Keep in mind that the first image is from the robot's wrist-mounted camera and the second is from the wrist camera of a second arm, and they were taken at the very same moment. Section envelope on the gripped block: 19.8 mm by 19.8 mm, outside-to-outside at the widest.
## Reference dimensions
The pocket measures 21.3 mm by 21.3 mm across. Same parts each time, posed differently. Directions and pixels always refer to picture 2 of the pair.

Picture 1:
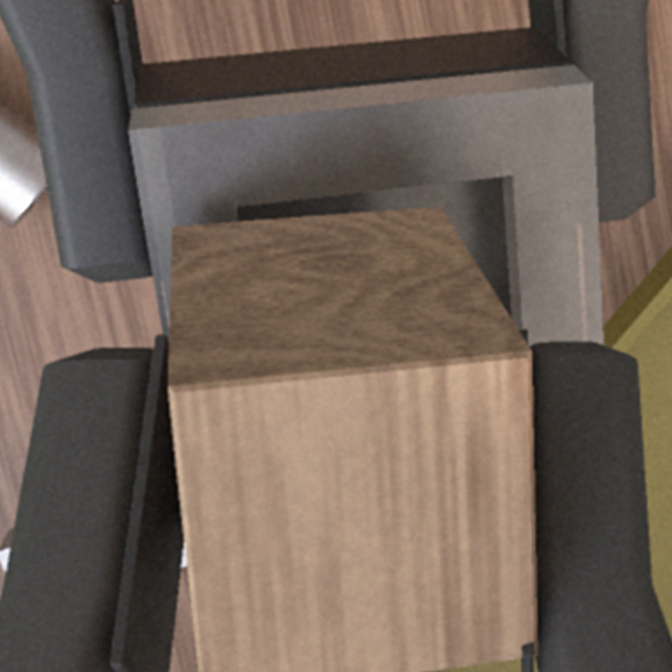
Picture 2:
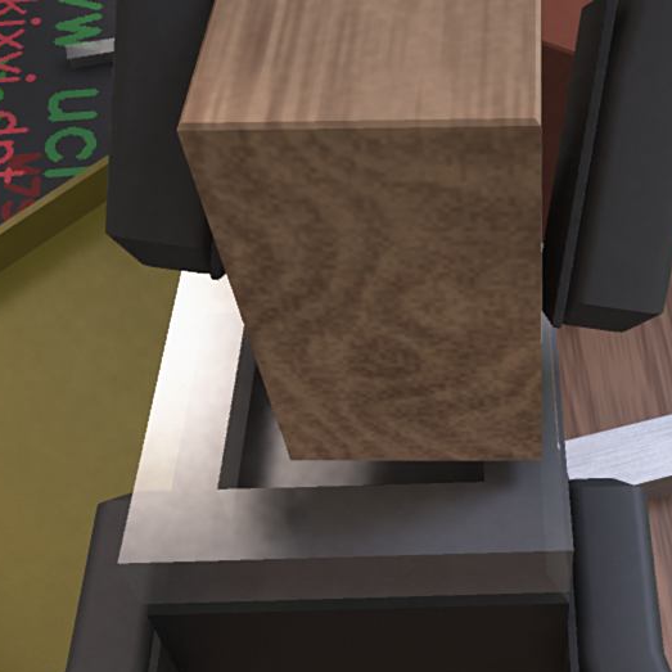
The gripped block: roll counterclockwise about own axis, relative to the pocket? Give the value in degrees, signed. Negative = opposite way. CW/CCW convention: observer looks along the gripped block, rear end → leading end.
-3
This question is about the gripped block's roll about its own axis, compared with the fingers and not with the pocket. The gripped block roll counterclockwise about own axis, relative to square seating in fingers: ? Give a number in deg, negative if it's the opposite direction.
+1
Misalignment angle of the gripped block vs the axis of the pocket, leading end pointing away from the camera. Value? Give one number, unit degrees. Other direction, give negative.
+3
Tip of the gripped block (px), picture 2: [423, 365]
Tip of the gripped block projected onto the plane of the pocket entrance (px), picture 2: [425, 383]

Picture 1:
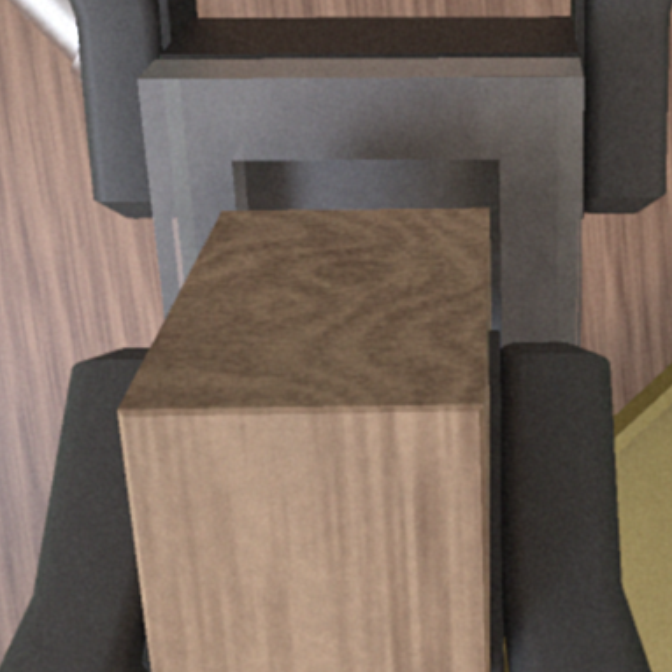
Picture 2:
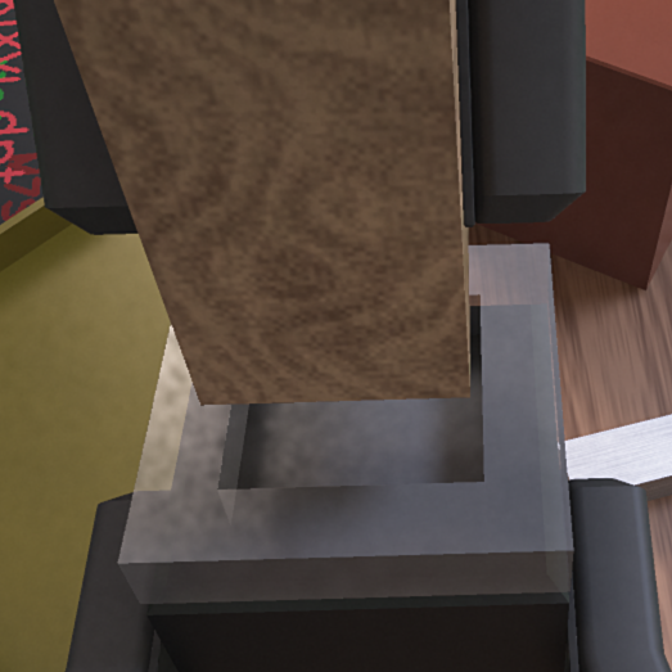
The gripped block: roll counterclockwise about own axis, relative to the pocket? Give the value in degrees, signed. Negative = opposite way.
0
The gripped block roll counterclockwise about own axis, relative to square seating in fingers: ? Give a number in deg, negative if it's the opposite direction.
0
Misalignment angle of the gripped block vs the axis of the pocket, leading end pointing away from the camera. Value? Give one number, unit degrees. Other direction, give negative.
0
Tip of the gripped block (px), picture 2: [344, 308]
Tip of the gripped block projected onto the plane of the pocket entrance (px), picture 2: [357, 383]

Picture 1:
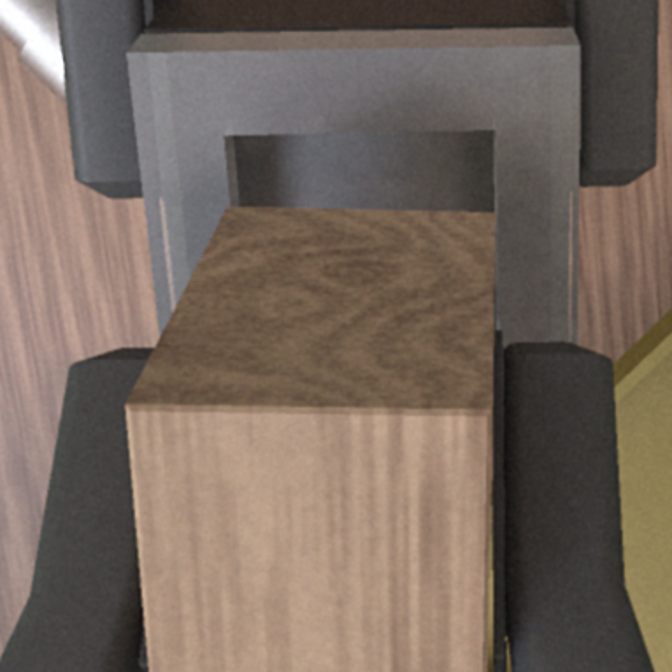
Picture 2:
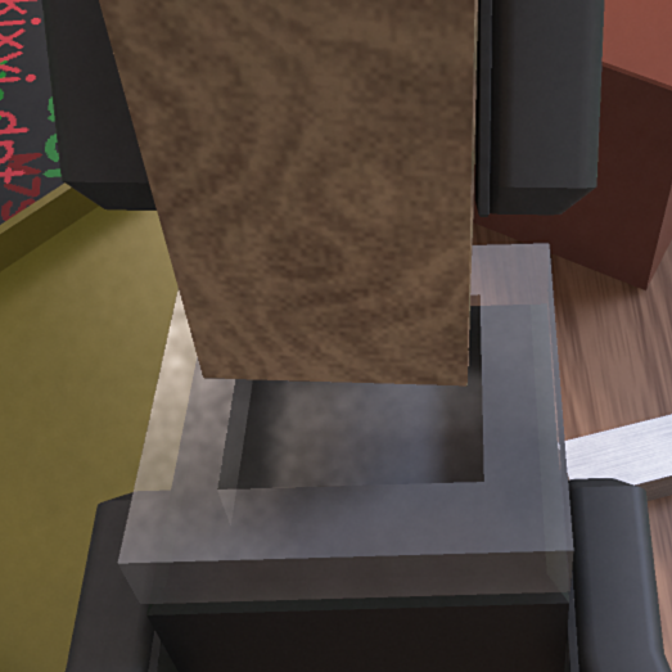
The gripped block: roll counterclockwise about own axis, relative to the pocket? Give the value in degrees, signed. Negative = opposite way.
-2
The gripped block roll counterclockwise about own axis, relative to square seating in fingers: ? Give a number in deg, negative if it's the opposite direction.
-2
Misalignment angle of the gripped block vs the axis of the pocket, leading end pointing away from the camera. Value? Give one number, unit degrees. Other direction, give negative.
+1
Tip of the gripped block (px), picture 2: [348, 292]
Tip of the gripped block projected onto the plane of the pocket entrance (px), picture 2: [360, 363]
